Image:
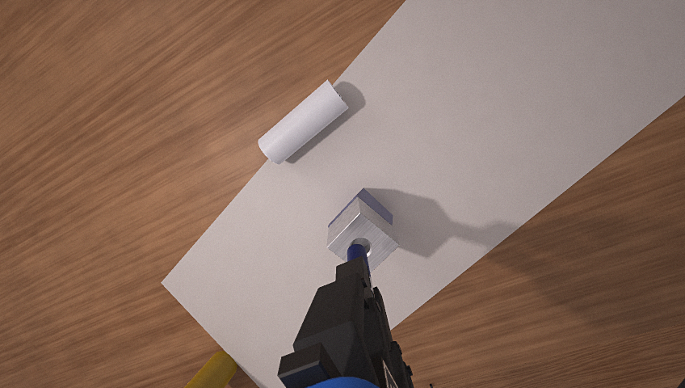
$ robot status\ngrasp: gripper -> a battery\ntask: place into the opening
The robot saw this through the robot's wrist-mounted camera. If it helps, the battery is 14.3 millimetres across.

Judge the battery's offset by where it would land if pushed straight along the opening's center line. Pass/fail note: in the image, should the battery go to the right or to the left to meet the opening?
To the right

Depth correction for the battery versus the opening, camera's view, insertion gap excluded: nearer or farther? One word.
farther

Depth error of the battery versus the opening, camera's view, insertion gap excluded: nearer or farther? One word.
nearer
